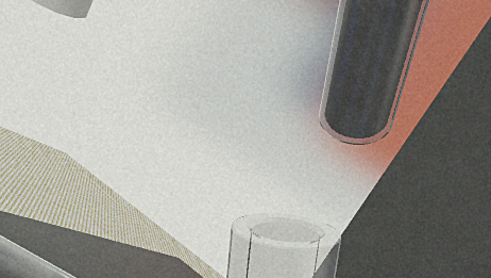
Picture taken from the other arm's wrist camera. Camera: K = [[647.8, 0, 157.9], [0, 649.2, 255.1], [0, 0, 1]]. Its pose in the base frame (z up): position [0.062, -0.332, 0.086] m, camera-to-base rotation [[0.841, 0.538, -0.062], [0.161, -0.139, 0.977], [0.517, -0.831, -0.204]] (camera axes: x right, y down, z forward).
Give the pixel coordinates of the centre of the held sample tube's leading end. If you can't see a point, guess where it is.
(354, 123)
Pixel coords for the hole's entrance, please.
(285, 229)
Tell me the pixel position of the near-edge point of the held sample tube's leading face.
(351, 144)
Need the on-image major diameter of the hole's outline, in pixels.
70 px
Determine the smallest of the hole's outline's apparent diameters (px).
21 px
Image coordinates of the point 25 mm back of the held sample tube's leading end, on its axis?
(380, 12)
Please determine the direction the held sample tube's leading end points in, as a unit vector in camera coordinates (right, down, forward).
[0.05, 0.63, 0.78]
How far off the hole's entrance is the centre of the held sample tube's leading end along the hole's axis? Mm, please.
25.5 mm
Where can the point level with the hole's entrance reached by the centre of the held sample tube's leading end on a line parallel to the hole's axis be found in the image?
(336, 238)
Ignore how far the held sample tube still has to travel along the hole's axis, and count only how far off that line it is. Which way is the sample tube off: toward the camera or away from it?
Toward the camera, 2.4 mm.
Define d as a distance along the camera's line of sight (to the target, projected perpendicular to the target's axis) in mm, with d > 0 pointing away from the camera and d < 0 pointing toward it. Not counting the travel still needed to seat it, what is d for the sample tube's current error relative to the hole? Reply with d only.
-2.4
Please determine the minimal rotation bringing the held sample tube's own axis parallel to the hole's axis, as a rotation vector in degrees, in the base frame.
[-27, 0, -14]
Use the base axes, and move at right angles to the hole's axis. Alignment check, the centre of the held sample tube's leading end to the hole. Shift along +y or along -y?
+y
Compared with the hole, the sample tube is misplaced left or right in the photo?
Right
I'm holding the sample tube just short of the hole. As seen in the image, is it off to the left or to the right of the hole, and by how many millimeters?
To the right, 11.3 mm
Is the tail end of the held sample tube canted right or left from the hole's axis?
right
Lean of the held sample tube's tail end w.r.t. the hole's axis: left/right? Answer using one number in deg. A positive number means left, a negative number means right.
-2.5
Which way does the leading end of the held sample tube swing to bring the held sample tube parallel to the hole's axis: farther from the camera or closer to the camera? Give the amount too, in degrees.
closer, 30.1°
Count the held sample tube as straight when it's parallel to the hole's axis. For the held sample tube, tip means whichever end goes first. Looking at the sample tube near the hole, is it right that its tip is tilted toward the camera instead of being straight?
No
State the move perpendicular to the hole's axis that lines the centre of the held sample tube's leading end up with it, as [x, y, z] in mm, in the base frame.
[-10.2, 3.3, -4.3]
